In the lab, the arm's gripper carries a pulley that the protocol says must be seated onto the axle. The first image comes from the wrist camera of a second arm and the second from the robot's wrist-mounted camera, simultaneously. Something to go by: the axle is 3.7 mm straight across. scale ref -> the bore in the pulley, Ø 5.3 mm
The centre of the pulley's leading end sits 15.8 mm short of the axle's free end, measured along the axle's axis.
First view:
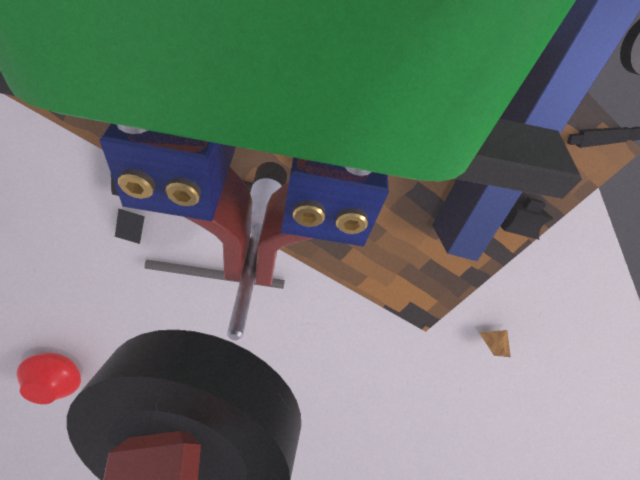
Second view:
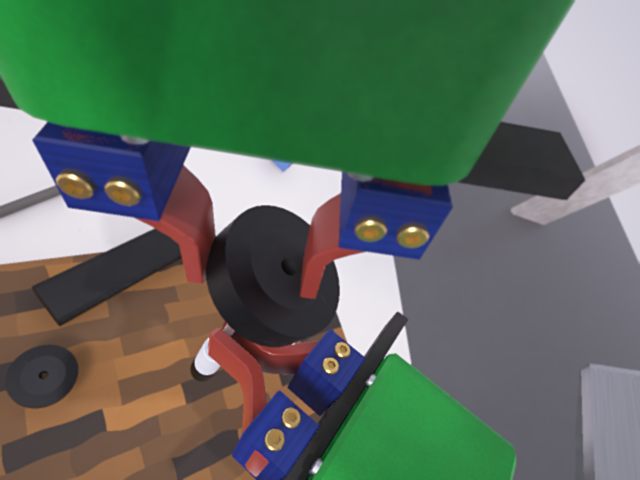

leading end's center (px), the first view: [203, 404]
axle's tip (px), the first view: [234, 337]
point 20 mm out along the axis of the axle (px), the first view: [213, 429]
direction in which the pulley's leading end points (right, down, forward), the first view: [0.14, -0.46, 0.88]
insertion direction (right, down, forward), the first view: [0.04, -0.68, 0.73]
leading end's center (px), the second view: [265, 281]
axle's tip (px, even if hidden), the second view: [243, 308]
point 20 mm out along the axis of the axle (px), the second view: [263, 279]
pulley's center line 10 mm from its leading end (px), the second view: [286, 268]
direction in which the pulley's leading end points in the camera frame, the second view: [-0.66, 0.43, 0.62]
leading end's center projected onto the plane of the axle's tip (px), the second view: [250, 303]
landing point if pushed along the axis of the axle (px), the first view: [221, 335]
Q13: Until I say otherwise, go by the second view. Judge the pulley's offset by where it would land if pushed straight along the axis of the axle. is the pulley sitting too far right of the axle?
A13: yes
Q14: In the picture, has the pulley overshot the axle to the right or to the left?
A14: It has overshot to the right.
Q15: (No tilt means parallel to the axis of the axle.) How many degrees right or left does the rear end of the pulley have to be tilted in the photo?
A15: 16° left.
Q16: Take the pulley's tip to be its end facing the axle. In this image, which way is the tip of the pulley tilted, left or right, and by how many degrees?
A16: Left, 16 degrees
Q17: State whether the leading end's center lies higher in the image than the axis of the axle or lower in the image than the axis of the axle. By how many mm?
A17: 2 mm higher
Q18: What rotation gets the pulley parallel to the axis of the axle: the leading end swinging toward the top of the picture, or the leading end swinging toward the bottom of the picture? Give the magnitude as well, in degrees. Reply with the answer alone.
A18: 1° down
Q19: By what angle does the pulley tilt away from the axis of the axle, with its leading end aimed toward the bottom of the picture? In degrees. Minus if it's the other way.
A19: -1
